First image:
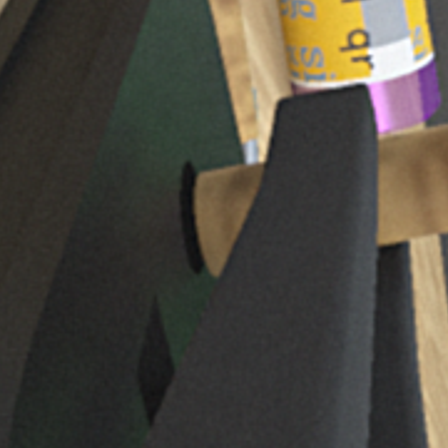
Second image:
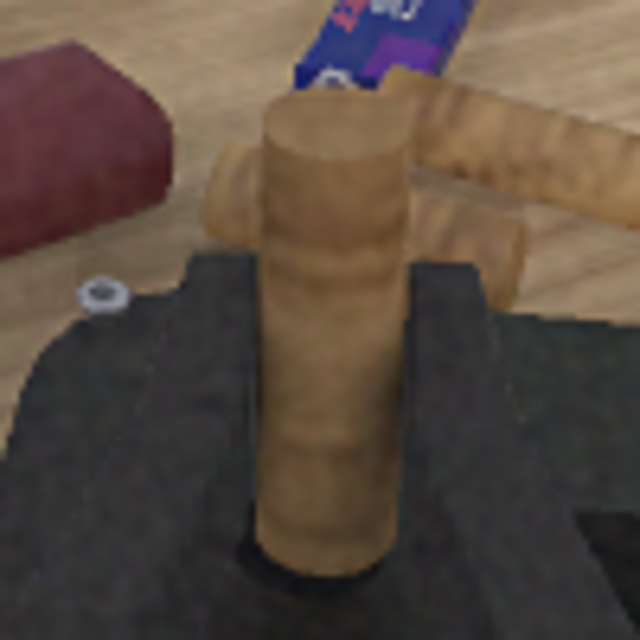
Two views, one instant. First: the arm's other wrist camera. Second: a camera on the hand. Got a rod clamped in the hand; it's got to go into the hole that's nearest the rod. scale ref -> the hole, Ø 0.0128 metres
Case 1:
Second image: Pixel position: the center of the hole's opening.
(307, 541)

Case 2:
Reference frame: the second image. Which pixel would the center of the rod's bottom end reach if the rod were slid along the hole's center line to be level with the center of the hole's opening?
(323, 542)

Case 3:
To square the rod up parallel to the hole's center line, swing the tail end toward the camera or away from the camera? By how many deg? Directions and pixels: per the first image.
2° away

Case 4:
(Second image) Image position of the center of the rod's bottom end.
(325, 524)

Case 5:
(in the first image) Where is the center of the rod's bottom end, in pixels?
(209, 223)

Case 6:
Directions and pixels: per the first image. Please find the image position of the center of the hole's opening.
(193, 216)

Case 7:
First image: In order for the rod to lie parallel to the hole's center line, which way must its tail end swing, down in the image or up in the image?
Down

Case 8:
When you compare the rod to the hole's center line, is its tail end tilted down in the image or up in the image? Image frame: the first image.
Up

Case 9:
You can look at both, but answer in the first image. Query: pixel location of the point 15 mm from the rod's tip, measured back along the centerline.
(333, 199)

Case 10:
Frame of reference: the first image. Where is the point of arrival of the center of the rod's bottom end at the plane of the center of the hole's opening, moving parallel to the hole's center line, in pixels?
(195, 225)

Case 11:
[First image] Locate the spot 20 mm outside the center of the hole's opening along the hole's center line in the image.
(360, 194)

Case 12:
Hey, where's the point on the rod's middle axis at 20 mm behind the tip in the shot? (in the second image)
(331, 310)

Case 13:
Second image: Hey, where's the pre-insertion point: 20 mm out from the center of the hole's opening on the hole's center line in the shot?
(328, 330)
